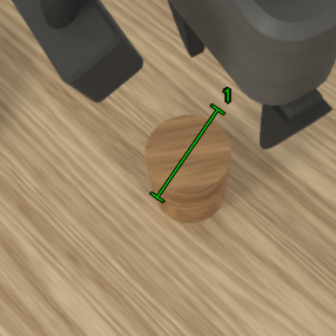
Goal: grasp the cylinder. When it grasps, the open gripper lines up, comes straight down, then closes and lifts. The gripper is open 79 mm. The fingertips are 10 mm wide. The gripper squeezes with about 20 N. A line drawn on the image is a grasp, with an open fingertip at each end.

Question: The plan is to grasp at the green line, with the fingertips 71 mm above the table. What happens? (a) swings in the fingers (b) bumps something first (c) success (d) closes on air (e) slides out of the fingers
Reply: d
